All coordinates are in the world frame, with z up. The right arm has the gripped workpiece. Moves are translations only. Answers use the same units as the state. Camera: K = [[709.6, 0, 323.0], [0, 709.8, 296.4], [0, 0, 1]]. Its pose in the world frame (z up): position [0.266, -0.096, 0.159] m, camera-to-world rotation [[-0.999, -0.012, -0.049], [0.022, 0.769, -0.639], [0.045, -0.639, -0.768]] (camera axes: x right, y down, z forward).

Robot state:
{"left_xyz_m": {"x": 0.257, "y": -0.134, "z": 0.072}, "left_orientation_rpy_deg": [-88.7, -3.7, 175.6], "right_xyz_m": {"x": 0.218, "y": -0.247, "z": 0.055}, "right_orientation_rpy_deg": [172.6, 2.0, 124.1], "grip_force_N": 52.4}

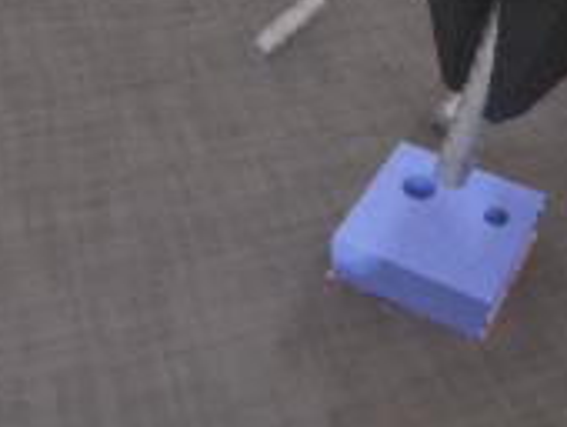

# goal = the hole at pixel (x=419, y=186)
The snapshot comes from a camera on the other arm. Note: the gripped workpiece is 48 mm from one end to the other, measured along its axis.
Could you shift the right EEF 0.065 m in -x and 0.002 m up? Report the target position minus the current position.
{"x": -0.065, "y": 0.000, "z": 0.002}
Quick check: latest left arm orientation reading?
[-88.7, -3.7, 175.6]
